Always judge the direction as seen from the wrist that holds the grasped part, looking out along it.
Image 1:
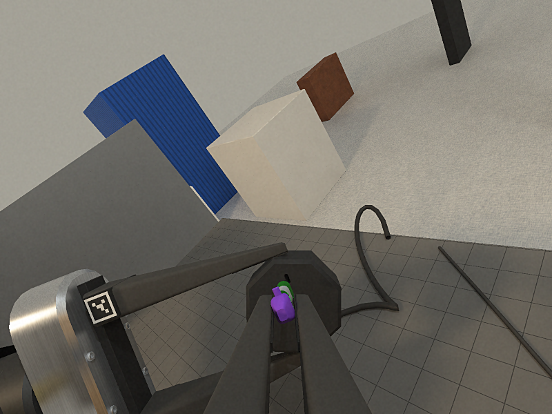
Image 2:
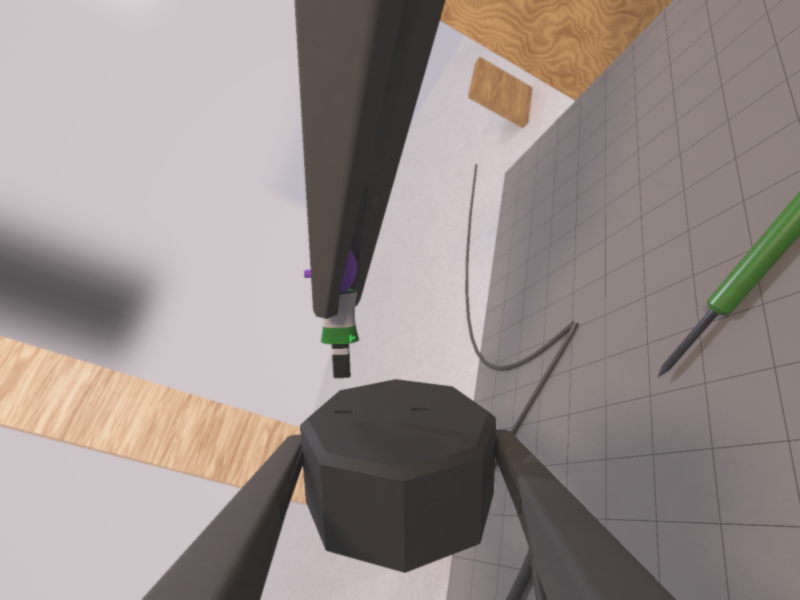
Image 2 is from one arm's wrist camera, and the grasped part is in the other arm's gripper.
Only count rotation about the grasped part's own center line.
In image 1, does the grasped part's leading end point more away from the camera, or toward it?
Away
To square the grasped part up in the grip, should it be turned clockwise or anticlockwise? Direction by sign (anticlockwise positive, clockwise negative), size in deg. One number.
-22
